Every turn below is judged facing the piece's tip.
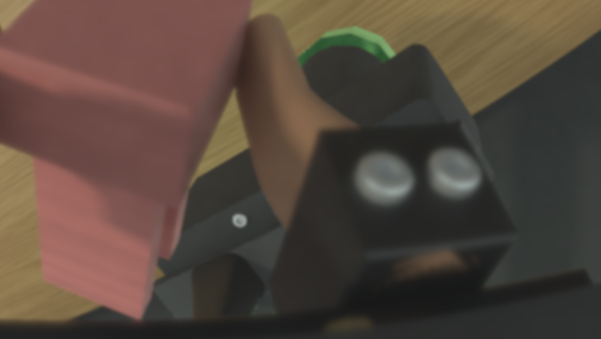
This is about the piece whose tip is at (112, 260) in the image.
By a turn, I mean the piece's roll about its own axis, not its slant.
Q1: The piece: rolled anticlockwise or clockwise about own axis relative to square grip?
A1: Anticlockwise
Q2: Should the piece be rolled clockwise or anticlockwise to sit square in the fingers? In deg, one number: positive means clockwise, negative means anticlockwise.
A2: 26
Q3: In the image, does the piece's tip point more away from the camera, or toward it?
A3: Away
